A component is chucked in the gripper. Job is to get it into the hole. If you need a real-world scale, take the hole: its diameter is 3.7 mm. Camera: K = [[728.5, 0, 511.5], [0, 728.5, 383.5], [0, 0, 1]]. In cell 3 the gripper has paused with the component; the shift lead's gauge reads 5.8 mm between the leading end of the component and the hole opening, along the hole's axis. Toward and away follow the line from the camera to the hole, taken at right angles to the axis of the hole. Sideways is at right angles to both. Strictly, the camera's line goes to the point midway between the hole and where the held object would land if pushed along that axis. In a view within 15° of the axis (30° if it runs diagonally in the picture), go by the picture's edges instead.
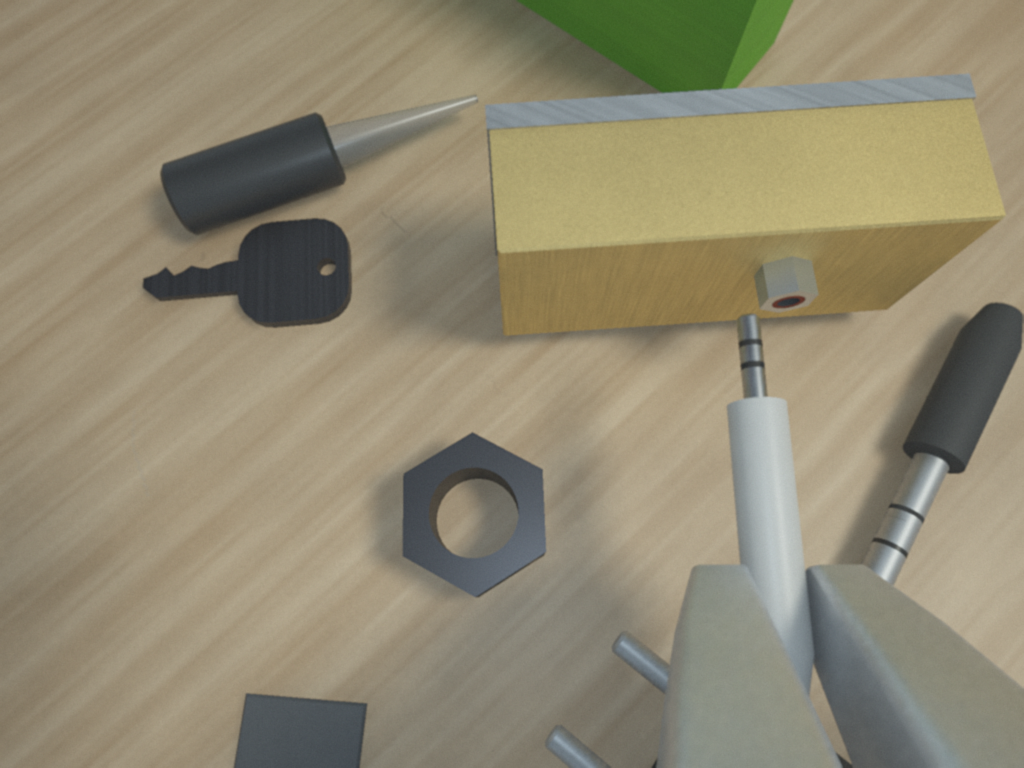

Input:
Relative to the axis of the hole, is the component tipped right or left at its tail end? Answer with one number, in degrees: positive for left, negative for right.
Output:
4

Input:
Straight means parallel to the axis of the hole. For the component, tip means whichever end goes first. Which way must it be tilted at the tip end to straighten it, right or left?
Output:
left

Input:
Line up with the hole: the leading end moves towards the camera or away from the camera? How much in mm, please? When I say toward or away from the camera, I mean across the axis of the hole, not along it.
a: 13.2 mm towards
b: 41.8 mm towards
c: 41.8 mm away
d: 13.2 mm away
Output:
d

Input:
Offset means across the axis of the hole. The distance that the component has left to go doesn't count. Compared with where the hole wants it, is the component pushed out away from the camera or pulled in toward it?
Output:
Pulled in

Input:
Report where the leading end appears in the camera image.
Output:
(747, 316)

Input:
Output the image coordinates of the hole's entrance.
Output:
(788, 302)

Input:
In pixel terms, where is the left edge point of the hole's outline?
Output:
(777, 304)

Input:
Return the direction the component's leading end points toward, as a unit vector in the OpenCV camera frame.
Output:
[0.00, -0.96, 0.28]

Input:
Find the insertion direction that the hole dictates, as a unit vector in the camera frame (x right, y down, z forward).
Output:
[-0.07, -0.96, 0.28]

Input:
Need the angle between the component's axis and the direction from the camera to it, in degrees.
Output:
70 degrees

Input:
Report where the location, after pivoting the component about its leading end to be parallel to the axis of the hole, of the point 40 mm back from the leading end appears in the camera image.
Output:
(793, 585)
